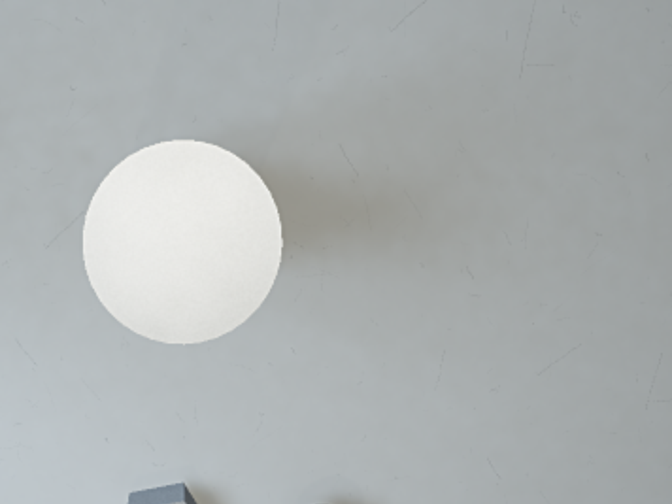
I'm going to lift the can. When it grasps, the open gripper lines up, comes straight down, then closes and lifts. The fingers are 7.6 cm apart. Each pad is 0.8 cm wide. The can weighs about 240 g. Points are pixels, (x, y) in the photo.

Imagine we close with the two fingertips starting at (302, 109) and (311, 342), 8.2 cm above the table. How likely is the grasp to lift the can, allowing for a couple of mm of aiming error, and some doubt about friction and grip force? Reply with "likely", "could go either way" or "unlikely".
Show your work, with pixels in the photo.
Way in: clear.
Between the pads: nothing. They close 1.2 cm to the side of it.
Answer: unlikely
